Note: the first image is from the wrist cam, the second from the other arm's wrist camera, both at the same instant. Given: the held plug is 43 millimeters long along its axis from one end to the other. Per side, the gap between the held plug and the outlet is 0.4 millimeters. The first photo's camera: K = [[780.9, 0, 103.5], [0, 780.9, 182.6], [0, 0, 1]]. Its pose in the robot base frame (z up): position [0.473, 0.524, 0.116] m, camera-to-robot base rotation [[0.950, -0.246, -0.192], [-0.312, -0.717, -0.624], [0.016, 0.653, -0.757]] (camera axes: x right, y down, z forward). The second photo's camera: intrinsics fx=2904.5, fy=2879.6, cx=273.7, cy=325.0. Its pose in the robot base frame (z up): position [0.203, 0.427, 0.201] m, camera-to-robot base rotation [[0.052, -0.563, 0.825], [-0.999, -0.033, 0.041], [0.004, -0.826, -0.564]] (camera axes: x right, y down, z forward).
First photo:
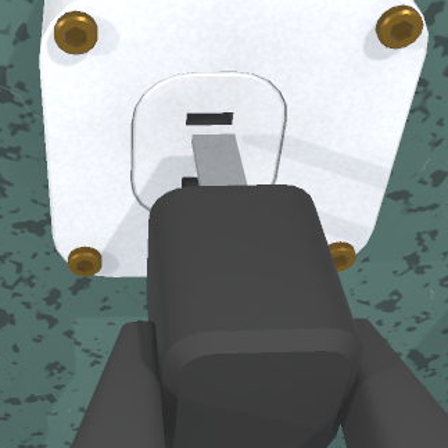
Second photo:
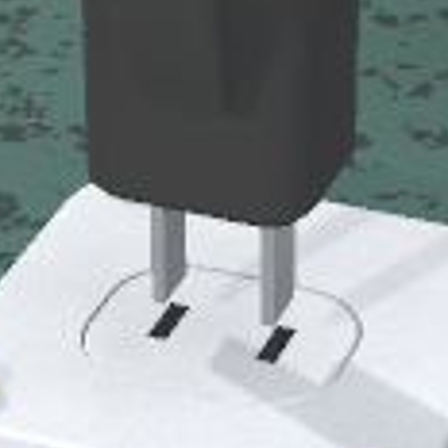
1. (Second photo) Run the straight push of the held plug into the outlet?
Yes. It's lined up and straight, so slide it straight in.
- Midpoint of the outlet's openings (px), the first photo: (206, 151)
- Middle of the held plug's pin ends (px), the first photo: (209, 169)
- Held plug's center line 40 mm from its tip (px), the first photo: (253, 391)
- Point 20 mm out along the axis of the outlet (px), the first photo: (223, 241)
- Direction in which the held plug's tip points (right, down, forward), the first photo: [-0.02, -0.65, 0.76]
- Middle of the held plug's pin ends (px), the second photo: (223, 301)
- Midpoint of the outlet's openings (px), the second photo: (222, 332)
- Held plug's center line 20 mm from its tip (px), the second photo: (222, 144)
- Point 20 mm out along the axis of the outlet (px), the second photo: (221, 178)
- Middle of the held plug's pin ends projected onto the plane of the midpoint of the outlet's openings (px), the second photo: (223, 333)
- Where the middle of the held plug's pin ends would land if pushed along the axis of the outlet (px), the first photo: (206, 152)
